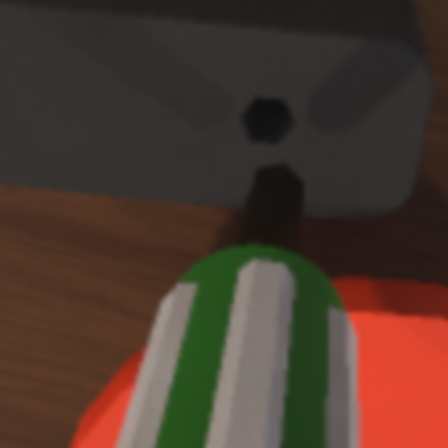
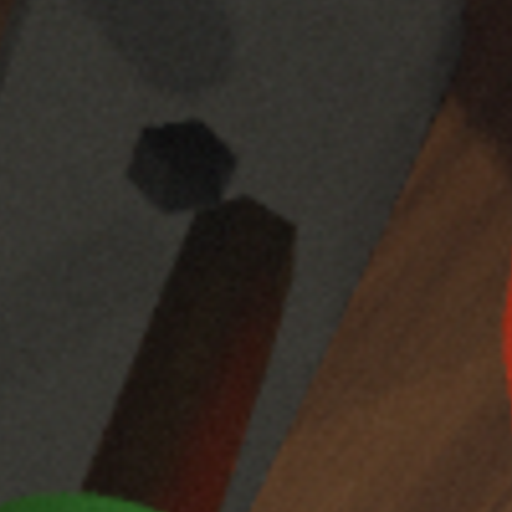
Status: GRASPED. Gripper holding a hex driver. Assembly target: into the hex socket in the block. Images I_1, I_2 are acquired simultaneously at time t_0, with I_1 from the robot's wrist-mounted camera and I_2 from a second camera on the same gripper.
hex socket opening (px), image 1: [267, 121]
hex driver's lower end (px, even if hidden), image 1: [276, 186]
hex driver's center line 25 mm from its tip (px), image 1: [268, 247]
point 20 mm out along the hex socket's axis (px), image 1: [264, 178]
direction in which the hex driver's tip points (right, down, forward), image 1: [0.10, -0.41, 0.90]
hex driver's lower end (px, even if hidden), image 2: [246, 241]
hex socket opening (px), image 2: [181, 167]
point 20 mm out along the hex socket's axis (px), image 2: [168, 291]
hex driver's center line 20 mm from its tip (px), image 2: [196, 376]
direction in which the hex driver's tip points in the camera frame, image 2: [0.28, -0.62, 0.73]
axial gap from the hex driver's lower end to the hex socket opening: 12.9 mm
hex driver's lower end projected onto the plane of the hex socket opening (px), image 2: [249, 164]
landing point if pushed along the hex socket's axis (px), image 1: [278, 150]
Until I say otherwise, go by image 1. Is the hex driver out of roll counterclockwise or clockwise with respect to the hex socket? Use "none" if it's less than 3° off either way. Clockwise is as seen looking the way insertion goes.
counterclockwise
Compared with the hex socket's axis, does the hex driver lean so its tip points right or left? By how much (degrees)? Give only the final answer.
right, 2°
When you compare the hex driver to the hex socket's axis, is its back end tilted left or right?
left
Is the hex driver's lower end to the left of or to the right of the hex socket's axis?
right
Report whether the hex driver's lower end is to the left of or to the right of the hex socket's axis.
right
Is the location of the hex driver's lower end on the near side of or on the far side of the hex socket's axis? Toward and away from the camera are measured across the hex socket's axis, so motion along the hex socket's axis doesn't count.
far side
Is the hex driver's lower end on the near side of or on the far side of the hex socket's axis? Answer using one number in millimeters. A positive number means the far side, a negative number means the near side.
5.6
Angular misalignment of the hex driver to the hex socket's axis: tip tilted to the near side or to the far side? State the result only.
far side
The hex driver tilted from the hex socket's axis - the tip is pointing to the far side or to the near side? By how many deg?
far side, 9°
